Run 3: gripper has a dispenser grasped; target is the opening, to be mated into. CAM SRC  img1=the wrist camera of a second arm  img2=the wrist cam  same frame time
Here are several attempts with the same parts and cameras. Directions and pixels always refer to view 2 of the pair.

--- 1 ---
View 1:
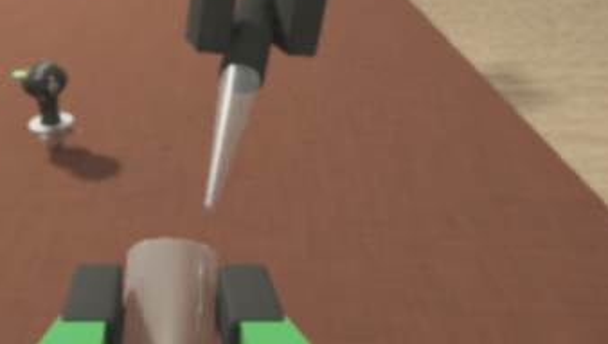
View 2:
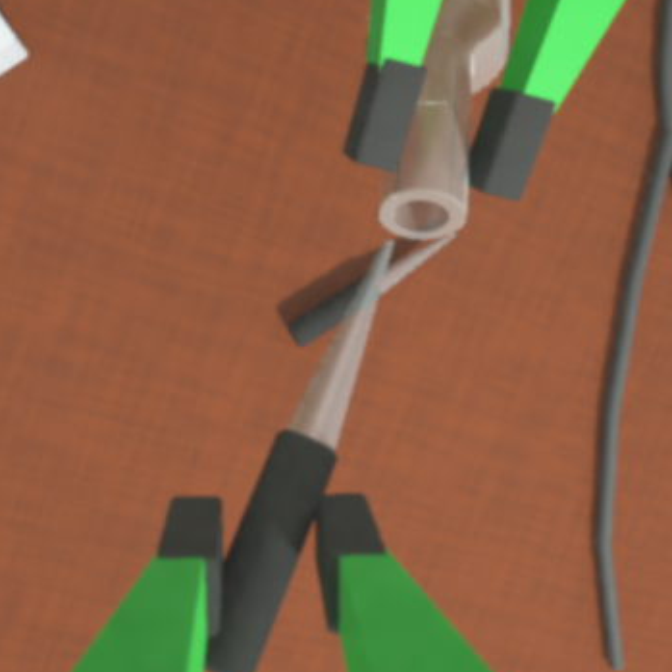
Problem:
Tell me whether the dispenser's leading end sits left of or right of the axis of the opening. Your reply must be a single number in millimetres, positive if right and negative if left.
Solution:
-5.1

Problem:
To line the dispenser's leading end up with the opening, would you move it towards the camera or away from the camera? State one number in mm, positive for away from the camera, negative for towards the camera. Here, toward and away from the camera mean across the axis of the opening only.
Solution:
+3.9

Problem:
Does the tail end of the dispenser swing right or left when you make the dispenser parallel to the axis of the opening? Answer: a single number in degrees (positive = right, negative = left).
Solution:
+15

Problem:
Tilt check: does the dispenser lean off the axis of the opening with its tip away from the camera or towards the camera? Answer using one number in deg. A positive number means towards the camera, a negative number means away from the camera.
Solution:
+7
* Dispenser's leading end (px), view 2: [388, 242]

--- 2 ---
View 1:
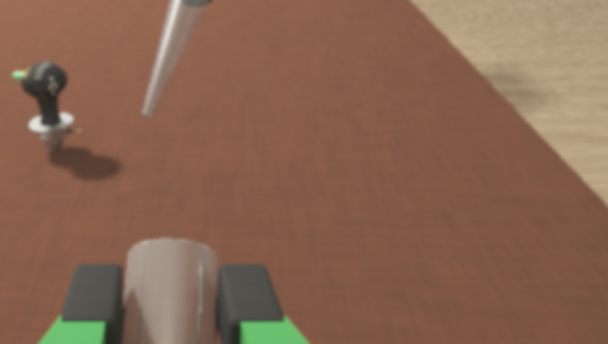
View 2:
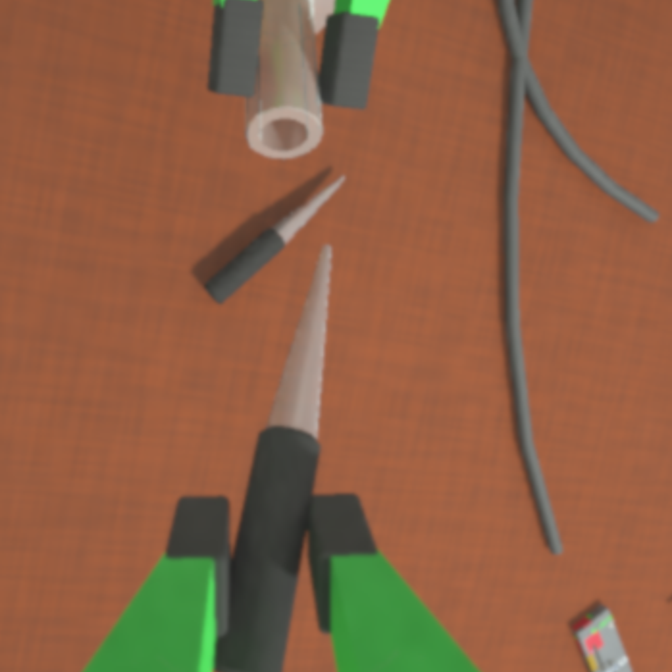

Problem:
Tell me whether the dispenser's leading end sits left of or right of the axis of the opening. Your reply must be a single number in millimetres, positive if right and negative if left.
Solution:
+7.2

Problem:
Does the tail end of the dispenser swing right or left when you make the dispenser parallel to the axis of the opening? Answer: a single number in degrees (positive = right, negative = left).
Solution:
+13

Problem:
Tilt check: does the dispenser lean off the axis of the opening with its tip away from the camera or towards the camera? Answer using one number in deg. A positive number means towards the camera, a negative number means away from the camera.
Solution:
-2
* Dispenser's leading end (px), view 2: [326, 247]

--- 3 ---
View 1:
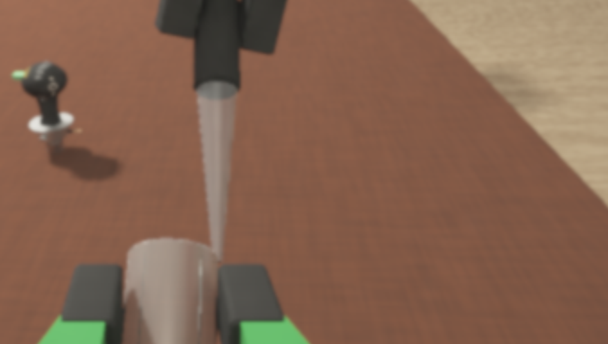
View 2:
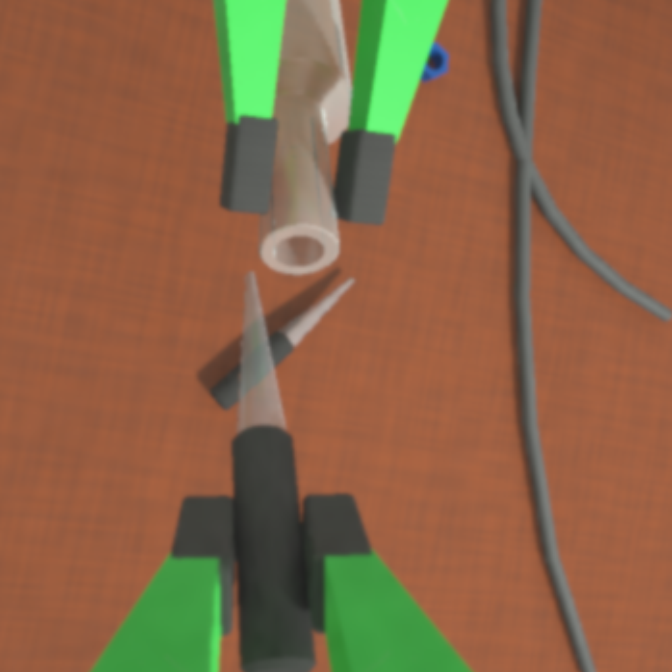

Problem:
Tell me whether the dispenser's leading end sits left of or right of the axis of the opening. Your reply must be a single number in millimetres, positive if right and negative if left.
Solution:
-9.9

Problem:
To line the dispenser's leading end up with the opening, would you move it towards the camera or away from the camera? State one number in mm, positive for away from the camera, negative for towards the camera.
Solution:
-4.5

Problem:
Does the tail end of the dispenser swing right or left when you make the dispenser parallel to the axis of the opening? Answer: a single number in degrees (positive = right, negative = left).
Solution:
-3

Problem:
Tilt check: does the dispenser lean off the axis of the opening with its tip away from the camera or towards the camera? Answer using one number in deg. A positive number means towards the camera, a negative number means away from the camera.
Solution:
-6
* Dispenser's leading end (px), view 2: [250, 274]

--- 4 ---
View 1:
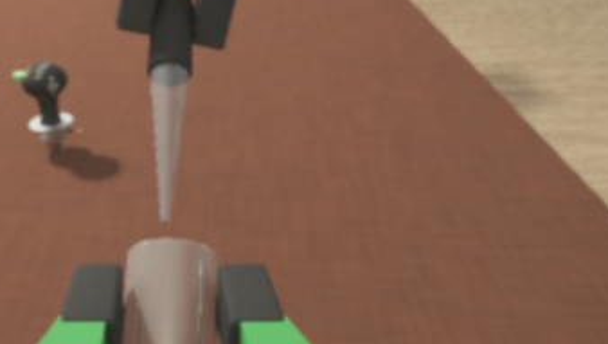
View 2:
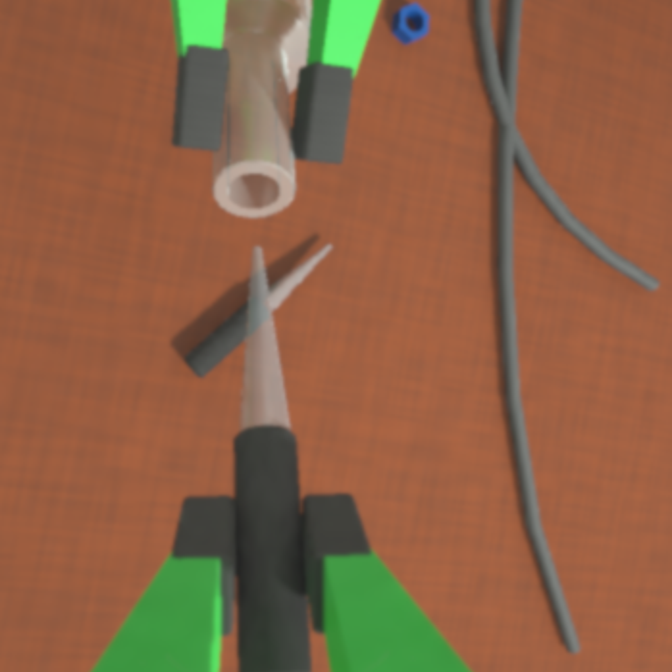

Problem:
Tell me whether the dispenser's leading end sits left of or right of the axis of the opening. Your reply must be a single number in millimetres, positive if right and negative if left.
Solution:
+0.3

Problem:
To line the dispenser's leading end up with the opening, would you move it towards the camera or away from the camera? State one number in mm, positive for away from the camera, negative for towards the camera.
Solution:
-6.4

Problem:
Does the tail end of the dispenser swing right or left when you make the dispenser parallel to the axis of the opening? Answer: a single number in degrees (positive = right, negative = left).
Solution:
-1

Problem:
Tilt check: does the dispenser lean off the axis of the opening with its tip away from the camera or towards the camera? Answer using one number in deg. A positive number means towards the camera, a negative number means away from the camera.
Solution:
+3
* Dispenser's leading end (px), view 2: [256, 248]

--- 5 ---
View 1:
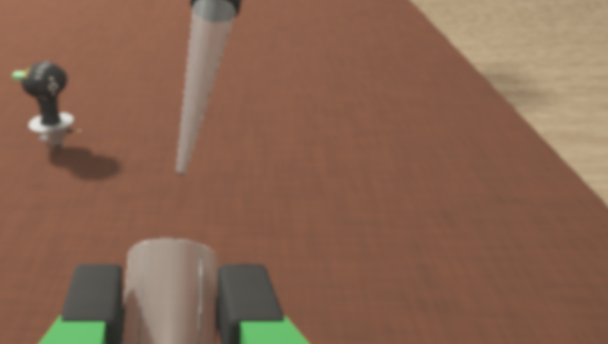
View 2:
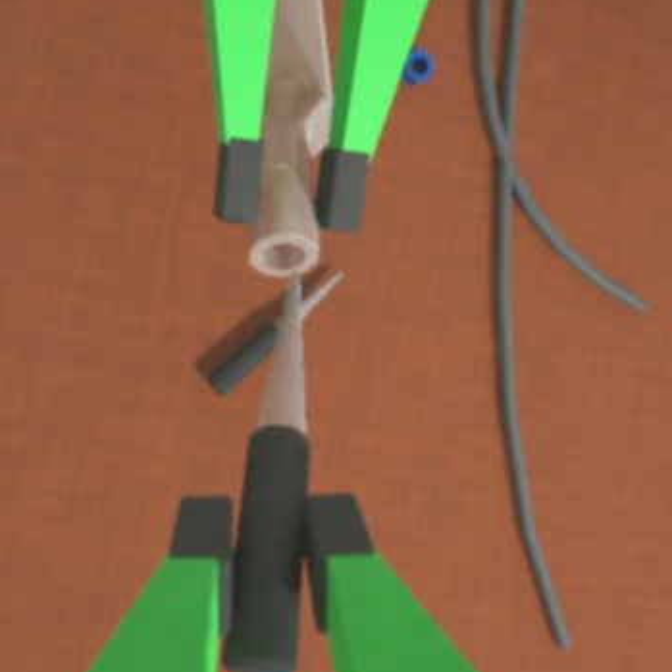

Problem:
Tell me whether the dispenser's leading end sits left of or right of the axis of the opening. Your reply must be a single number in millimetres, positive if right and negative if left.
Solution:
+2.3

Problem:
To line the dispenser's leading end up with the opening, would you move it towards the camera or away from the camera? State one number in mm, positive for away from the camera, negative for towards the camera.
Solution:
+9.4

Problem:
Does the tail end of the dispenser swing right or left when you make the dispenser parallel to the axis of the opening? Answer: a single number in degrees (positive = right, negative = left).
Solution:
+6

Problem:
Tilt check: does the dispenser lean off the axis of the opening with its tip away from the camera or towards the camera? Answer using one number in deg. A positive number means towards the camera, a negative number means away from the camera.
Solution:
-7
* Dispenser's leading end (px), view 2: [295, 273]
